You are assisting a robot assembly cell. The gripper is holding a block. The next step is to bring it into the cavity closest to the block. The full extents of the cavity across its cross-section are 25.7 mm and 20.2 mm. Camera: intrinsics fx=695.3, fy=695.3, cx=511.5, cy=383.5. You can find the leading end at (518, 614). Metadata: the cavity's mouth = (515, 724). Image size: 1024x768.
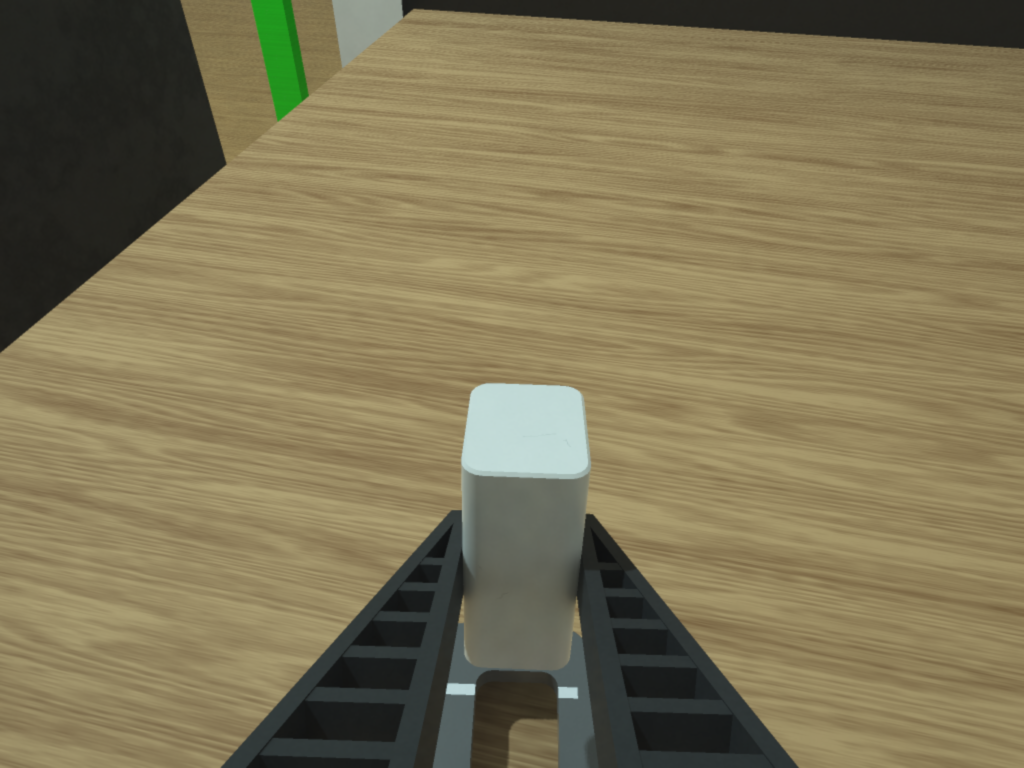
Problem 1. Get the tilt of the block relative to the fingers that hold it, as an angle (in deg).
70 degrees
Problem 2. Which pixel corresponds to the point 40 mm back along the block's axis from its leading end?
(525, 445)
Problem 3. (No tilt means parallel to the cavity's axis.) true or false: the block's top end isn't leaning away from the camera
false
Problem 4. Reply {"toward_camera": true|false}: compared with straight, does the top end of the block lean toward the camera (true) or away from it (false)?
{"toward_camera": false}
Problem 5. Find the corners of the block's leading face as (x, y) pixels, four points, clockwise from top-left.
(475, 565), (563, 569), (567, 670), (465, 666)
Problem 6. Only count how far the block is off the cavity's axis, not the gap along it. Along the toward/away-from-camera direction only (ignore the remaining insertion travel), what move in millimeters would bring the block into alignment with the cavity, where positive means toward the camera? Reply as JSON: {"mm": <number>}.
{"mm": 1}
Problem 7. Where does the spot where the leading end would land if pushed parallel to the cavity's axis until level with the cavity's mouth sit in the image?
(515, 718)
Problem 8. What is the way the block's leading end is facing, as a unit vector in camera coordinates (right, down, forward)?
[-0.03, 0.85, 0.53]
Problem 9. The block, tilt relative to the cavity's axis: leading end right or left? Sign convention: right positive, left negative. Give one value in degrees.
-1
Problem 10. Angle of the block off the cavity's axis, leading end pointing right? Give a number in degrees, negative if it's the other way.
-1
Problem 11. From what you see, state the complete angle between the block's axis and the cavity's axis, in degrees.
10 degrees
